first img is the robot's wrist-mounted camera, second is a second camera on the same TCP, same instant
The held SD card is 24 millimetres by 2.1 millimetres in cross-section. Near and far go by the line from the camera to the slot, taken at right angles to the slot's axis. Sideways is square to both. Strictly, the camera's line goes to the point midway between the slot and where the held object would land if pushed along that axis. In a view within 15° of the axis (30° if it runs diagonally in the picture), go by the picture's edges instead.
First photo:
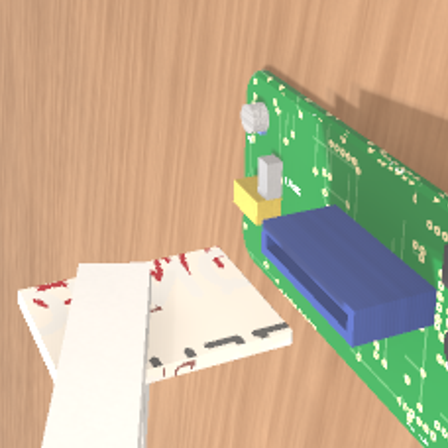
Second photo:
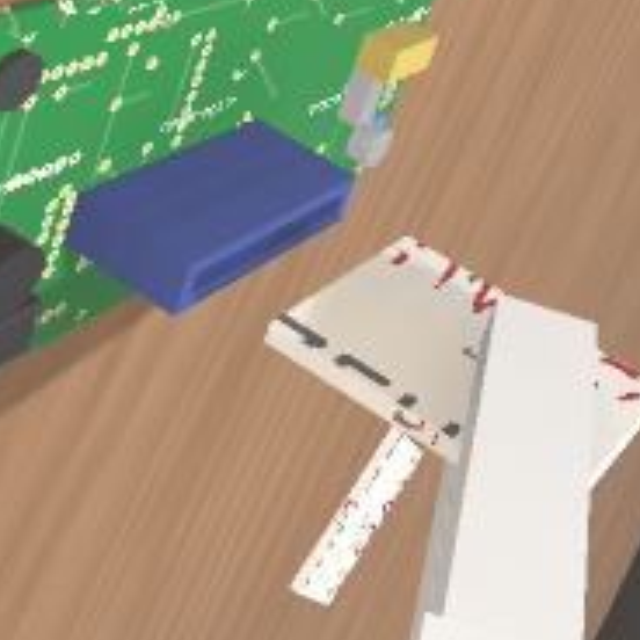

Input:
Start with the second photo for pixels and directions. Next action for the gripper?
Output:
It's lined up and straight, so slide it straight in.
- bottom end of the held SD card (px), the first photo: (253, 291)
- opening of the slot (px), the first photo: (303, 278)
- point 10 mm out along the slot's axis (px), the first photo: (243, 292)
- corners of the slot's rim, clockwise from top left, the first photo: (266, 233), (347, 315), (346, 331), (265, 247)
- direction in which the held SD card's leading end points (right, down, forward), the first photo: [0.91, -0.09, 0.40]
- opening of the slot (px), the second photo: (272, 240)
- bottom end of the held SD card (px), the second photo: (339, 283)
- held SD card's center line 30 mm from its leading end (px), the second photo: (597, 442)
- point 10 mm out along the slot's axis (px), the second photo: (352, 290)
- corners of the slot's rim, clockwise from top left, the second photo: (197, 273), (344, 192), (337, 212), (189, 296)
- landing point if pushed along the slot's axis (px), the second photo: (272, 241)
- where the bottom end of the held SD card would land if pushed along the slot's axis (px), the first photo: (304, 279)
